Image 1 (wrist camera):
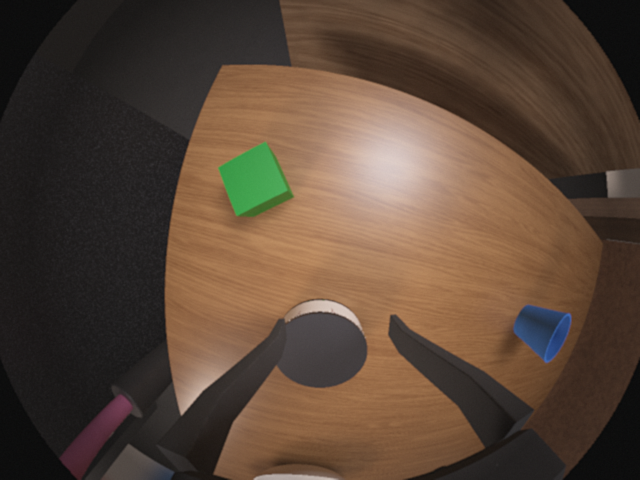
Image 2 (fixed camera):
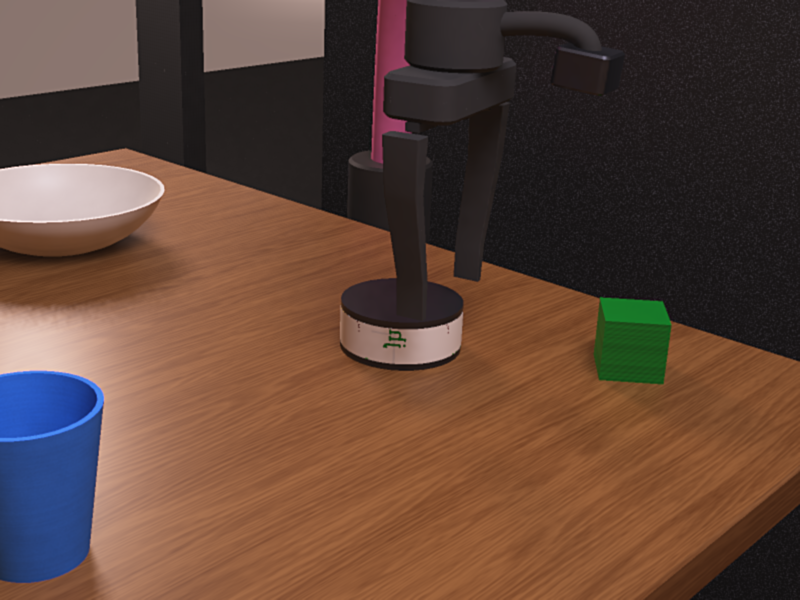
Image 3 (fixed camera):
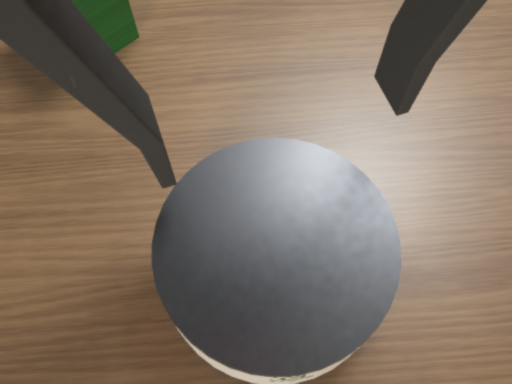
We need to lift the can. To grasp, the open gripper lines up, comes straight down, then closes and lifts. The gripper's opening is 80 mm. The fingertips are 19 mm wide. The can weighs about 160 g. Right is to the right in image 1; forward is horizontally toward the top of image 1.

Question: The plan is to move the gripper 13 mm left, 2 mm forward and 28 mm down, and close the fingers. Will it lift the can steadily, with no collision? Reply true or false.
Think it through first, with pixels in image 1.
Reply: Open fingertips: (275, 312) and (365, 310)
Their height above the table: 21 mm
Way in: clear.
The fingers overlap it by 14 mm from their tips.
They meet a corner or a slope.
That's too steep for friction to hold.
Answer: false

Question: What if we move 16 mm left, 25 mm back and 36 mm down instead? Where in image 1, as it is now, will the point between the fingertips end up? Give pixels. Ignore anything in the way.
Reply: (317, 334)

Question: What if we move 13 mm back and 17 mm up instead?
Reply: (340, 355)

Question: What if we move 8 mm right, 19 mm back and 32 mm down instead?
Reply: (343, 330)
